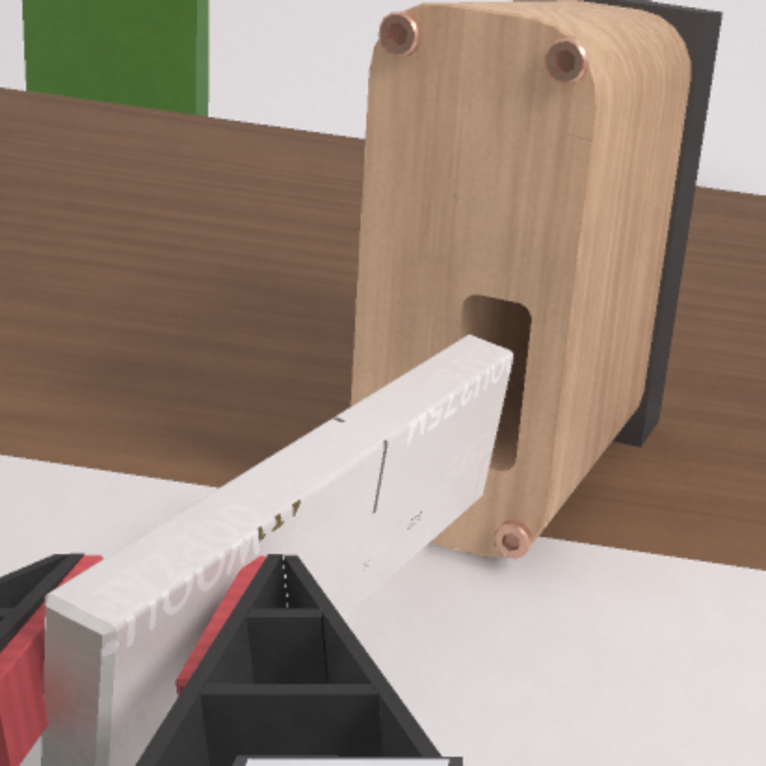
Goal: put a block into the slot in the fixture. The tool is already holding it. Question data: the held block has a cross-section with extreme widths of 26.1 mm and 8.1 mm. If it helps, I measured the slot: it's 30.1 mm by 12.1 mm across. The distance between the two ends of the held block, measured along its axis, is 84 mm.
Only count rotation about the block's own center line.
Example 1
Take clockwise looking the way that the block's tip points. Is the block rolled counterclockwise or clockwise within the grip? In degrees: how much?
14° clockwise

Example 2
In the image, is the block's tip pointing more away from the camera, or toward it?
Away

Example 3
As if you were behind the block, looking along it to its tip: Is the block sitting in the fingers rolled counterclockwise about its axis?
No

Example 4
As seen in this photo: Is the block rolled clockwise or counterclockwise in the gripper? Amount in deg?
14° clockwise
